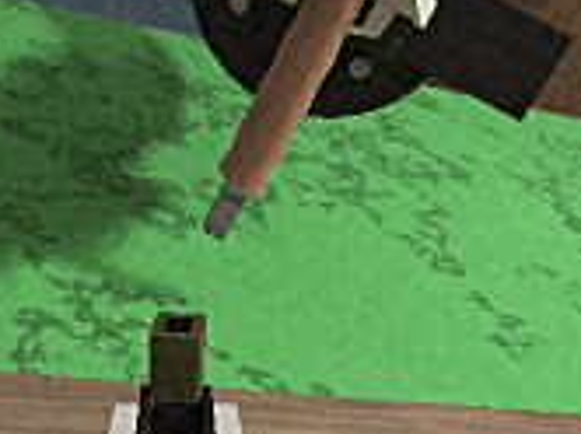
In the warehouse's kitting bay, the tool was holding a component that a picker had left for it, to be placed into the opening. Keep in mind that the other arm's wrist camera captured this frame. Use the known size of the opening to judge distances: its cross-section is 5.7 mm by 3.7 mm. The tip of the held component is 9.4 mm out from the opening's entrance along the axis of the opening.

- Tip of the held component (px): x=213, y=231
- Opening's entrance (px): x=177, y=324
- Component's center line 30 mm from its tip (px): x=314, y=38
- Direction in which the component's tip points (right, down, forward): [-0.44, 0.82, 0.36]
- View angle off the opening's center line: 68°
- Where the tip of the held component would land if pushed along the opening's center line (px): x=212, y=292
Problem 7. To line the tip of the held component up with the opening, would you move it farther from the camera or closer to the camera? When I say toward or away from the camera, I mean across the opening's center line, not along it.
Closer
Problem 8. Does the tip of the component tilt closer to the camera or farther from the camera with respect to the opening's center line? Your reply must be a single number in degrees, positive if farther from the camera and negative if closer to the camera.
1
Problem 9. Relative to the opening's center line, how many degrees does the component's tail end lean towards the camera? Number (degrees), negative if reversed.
1
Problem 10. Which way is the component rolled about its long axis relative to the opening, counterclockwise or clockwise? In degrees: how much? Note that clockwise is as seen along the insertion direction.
Can't tell exactly from this view: probably between 8° clockwise and 37° counterclockwise. I'd look again from closer, or from another side.
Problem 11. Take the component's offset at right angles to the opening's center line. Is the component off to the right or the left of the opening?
It's off to the right.
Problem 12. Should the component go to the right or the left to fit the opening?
It should go to the left.
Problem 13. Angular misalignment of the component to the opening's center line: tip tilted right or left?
Left
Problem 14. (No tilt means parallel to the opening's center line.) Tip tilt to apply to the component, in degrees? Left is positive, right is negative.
-26°
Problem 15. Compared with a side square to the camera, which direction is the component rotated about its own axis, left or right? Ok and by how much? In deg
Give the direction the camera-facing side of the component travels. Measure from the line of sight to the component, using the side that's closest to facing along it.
Can't tell exactly from this view: probably between 18° left and 27° right. I'd look again from closer, or from another side.
